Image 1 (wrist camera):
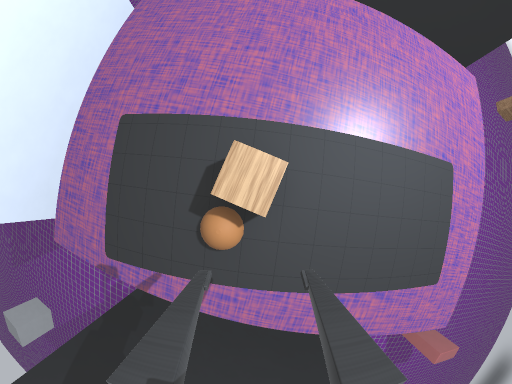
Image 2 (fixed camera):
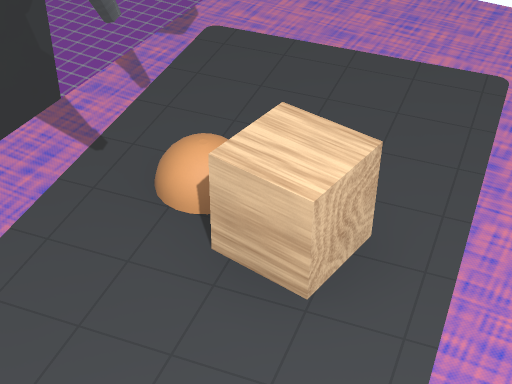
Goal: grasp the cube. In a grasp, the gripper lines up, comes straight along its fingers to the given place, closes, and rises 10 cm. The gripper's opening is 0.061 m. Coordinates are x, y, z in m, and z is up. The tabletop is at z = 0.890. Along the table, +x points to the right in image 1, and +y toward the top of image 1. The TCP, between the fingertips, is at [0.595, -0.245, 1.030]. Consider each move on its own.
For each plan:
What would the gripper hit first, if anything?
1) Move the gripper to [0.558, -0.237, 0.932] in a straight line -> Nothing
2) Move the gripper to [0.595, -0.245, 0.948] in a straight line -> Nothing
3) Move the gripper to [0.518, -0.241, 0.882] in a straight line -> The dome
